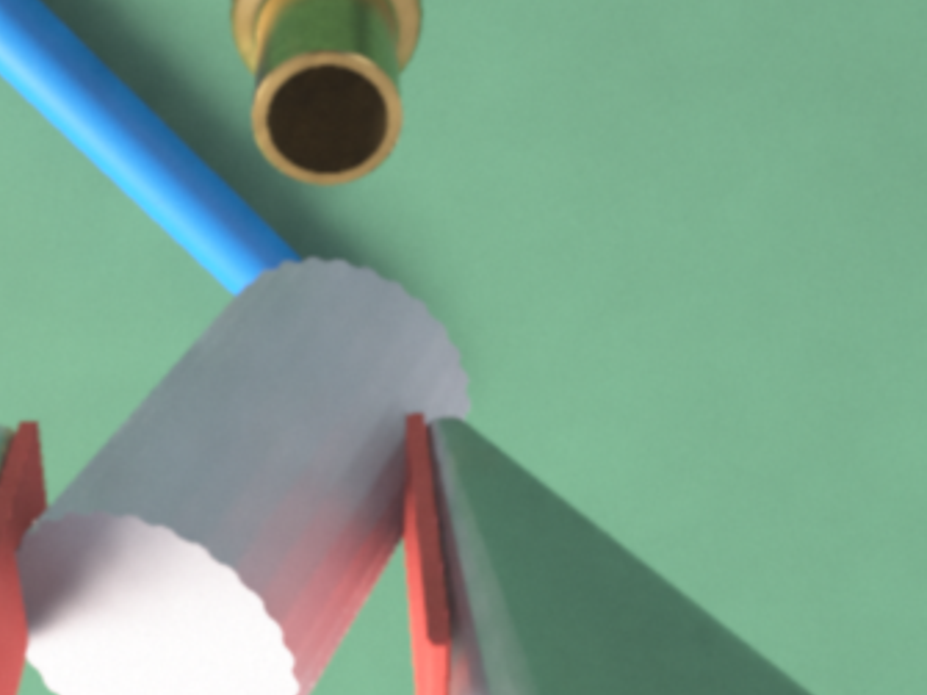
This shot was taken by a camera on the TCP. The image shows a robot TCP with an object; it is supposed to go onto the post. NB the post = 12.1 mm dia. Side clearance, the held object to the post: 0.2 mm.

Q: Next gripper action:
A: Tilt the object's rear end 23 deg right, pivoting on its leading end. Shift the object 0.9 mm left and 4.4 mm closer to the camera. Then guide it straight on.
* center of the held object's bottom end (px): (343, 376)
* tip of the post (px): (327, 120)
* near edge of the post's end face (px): (326, 51)
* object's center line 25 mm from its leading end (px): (177, 603)
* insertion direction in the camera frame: [0.01, -0.61, 0.79]
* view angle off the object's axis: 40 deg
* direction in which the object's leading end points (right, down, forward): [0.40, -0.54, 0.74]
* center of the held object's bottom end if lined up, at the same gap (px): (329, 323)
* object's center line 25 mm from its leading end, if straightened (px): (348, 635)
